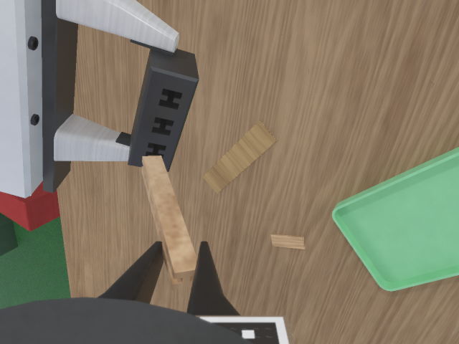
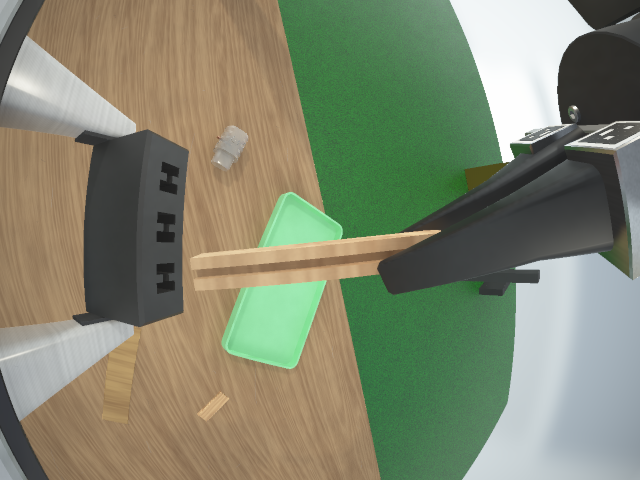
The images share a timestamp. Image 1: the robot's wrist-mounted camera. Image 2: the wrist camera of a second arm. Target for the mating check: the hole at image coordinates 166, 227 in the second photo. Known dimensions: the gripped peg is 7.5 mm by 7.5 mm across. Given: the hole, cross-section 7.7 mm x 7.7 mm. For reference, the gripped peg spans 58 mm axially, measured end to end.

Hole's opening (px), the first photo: (162, 126)
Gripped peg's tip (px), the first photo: (151, 163)
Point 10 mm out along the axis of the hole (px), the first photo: (162, 140)
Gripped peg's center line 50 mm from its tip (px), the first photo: (179, 257)
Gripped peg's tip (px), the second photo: (198, 271)
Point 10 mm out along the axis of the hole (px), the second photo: (195, 227)
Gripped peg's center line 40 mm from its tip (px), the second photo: (368, 255)
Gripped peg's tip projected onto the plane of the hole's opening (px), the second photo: (160, 268)
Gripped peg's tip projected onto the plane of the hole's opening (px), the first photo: (152, 145)
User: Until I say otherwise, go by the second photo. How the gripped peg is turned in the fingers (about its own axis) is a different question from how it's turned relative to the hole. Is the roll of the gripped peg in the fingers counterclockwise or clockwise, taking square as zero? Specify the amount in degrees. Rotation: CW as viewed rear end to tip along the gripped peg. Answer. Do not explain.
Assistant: Clockwise, 11°
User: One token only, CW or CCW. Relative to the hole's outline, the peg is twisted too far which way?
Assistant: CCW
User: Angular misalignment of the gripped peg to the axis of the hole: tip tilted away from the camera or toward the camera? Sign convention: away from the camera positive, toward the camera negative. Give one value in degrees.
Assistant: -10
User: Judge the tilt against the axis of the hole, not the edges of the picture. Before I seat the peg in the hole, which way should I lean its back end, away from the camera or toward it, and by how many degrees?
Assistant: Toward the camera, by 10 degrees.
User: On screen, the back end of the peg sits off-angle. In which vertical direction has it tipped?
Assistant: Up
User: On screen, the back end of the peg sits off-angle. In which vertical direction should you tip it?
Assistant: Down
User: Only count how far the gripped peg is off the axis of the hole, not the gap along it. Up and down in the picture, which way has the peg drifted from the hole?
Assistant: Down
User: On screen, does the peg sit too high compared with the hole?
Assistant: No
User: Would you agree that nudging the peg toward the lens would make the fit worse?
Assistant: Yes
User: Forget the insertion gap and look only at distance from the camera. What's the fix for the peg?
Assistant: Move it away from the camera.
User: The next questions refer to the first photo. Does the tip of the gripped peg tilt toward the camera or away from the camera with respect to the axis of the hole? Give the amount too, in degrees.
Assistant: Away, 5°
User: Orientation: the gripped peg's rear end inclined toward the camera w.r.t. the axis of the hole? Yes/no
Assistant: Yes
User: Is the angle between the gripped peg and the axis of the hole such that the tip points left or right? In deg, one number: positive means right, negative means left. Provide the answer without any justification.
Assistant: -11
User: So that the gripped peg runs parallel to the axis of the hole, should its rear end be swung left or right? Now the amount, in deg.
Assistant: Left, 11°
